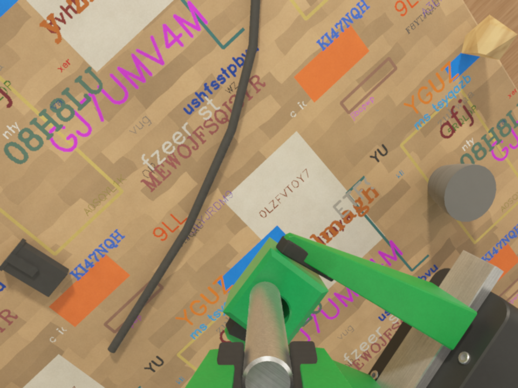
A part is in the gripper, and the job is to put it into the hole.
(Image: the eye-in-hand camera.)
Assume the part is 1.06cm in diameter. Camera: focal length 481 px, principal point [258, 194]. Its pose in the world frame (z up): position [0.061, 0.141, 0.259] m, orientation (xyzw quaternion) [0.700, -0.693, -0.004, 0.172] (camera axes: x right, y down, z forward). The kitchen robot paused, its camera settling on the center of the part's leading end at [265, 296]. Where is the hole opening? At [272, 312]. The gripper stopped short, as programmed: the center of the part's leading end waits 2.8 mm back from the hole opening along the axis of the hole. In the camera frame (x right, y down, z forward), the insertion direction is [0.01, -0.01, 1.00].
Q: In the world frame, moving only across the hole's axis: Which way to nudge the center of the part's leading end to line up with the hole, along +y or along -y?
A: -y

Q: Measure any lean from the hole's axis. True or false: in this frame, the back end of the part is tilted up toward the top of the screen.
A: False

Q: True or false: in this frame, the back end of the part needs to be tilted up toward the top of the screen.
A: True

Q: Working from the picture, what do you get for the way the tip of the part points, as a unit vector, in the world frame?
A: [-0.20, -0.24, -0.95]

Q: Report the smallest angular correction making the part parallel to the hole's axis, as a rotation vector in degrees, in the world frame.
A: [0, 2, 0]

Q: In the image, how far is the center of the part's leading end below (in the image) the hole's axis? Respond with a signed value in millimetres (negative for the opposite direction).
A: -6.5

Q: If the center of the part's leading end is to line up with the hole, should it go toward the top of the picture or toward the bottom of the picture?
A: down
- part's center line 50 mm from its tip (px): [266, 348]
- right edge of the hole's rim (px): [289, 312]
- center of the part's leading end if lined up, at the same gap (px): [272, 314]
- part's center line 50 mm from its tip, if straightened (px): [265, 342]
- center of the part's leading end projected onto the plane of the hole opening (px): [265, 294]
